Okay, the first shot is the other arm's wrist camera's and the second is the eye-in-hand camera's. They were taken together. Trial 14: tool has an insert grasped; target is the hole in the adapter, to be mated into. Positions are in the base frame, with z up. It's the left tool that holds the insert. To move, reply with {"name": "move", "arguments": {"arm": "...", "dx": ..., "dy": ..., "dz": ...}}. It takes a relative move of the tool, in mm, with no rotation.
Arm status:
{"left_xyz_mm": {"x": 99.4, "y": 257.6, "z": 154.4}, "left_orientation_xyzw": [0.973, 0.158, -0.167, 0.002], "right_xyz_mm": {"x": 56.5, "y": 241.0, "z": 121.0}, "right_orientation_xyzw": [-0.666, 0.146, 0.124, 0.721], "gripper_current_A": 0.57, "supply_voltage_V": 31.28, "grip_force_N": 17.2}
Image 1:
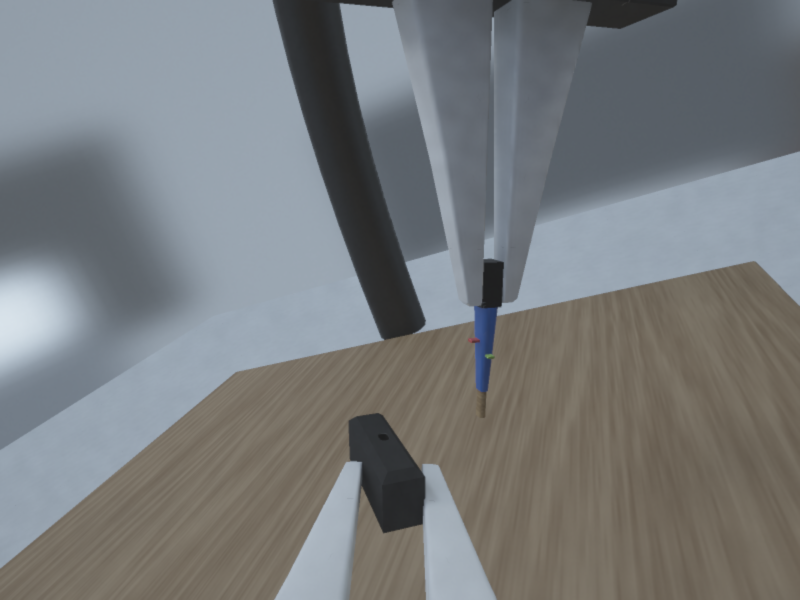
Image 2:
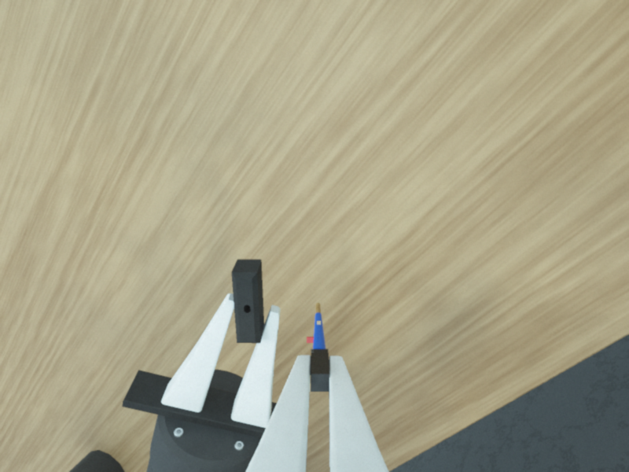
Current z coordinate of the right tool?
121.0
